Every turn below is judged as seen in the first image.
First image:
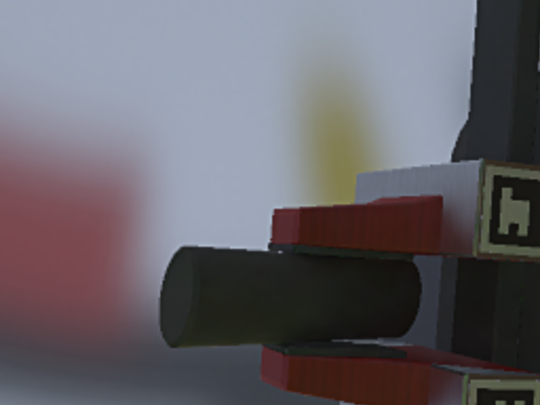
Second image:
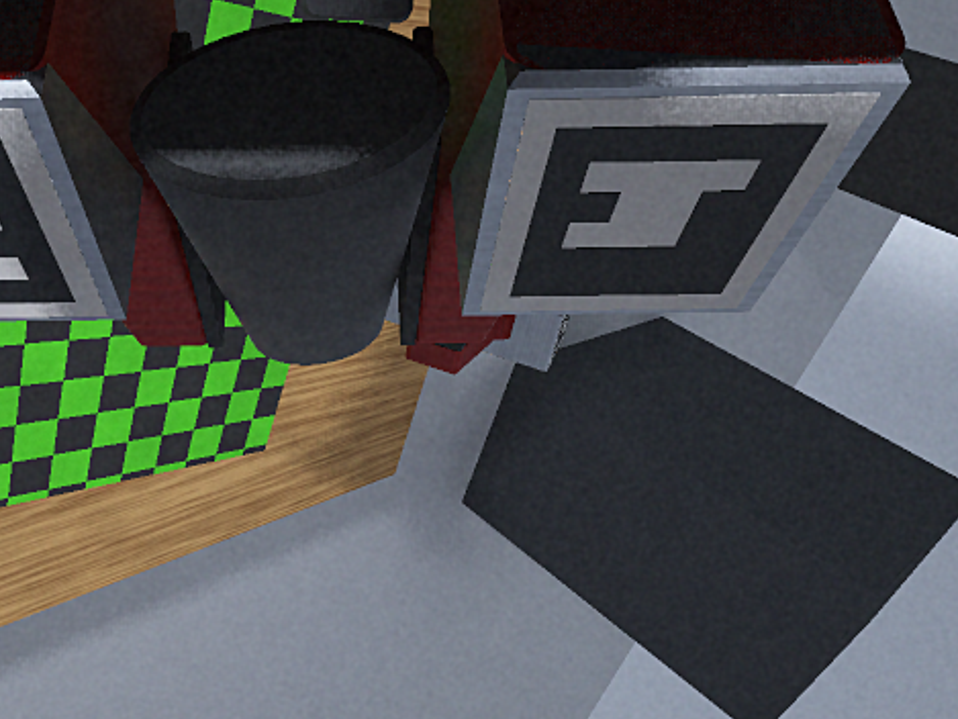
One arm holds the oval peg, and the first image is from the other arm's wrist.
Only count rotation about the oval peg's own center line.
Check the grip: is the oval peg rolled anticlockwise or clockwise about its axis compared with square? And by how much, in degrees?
clockwise, 7.9°
